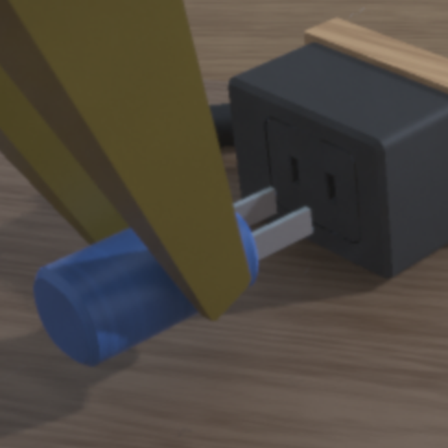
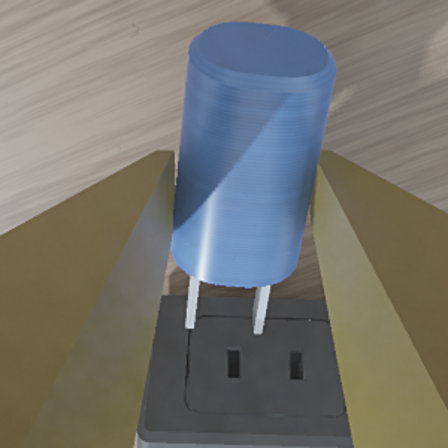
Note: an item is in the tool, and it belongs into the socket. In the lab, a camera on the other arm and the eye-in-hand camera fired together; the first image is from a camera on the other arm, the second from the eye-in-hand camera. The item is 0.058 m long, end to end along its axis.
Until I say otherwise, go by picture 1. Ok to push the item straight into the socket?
No. Swing the item's tail end 2° toward the bottom of the picture and 3° to the near side, pivoting on its leading end. Shift the item 3.8 mm toward the top of the picture and 8.2 mm to the far side. Then slide it straight in.
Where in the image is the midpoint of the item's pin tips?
(292, 209)
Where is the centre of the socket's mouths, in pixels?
(312, 180)
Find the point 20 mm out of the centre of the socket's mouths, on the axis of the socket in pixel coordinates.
(246, 214)
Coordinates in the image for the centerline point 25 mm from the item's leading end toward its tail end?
(199, 253)
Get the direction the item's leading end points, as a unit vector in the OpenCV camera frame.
[0.68, -0.35, 0.64]
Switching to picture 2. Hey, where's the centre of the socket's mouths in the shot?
(265, 363)
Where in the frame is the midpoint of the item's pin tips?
(223, 319)
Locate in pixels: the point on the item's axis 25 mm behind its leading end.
(239, 217)
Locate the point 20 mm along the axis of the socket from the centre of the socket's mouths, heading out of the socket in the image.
(272, 290)
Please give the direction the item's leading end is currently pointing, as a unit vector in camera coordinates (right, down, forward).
[-0.13, 0.84, 0.53]
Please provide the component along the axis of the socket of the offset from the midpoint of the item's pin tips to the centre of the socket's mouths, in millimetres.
13.8
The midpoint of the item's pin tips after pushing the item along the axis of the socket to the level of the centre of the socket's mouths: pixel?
(220, 369)
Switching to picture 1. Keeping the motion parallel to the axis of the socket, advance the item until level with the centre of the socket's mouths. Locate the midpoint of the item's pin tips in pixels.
(337, 185)
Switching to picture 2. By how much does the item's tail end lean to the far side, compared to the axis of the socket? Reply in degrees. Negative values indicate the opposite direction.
0
